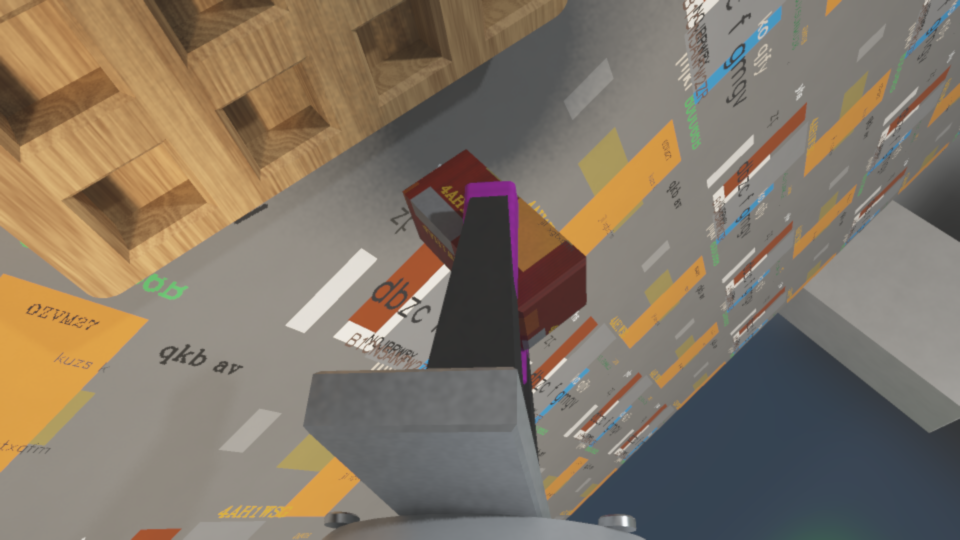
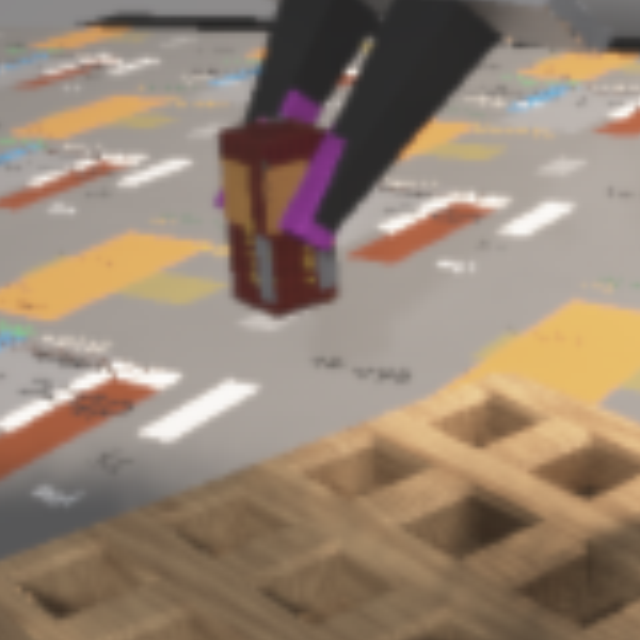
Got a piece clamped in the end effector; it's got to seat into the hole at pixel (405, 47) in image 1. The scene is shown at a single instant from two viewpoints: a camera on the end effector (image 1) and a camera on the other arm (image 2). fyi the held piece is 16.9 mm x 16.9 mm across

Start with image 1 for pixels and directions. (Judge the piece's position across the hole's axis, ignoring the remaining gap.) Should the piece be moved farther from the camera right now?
Yes
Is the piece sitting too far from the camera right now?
No
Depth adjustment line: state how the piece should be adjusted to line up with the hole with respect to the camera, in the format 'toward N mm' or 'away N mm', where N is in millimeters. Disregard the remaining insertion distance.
away 7.7 mm
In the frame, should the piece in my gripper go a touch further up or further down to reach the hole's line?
up
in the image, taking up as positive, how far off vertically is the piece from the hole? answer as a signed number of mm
-20.3 mm
